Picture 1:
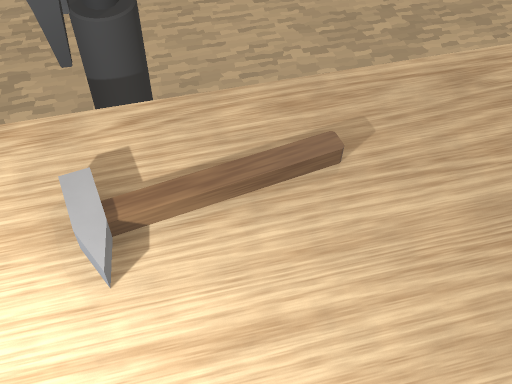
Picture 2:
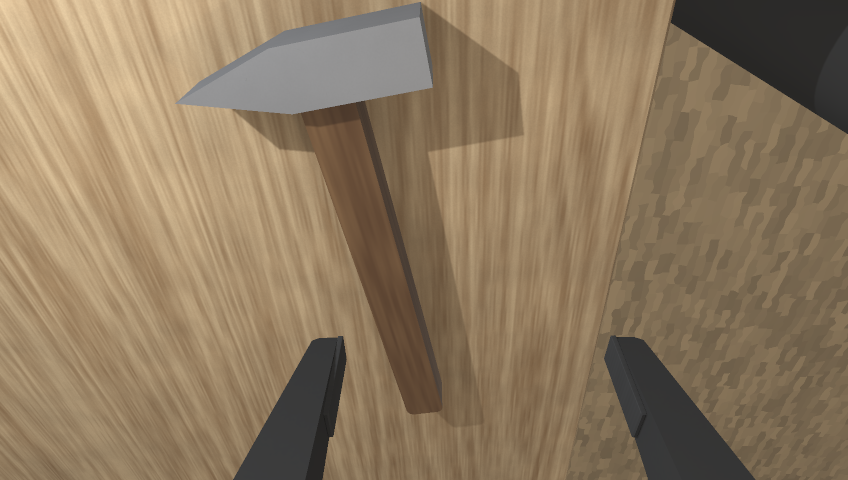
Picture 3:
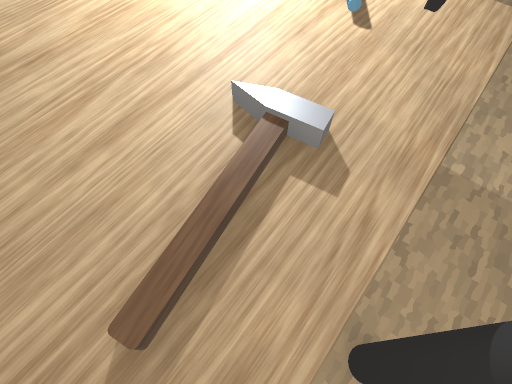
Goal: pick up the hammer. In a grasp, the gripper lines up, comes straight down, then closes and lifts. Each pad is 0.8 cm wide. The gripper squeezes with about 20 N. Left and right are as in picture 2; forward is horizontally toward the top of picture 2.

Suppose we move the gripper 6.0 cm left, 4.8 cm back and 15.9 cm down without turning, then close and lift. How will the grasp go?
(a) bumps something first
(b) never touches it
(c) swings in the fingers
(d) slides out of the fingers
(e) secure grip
c

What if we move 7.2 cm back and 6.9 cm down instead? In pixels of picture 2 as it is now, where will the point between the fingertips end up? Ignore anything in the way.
(453, 340)

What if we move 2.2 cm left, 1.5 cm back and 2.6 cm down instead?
(391, 313)

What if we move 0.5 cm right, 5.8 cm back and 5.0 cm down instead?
(470, 351)

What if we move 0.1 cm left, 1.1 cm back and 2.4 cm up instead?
(473, 467)

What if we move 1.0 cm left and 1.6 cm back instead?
(434, 388)

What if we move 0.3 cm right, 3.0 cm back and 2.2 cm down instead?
(475, 359)

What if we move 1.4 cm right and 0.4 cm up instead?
(536, 359)
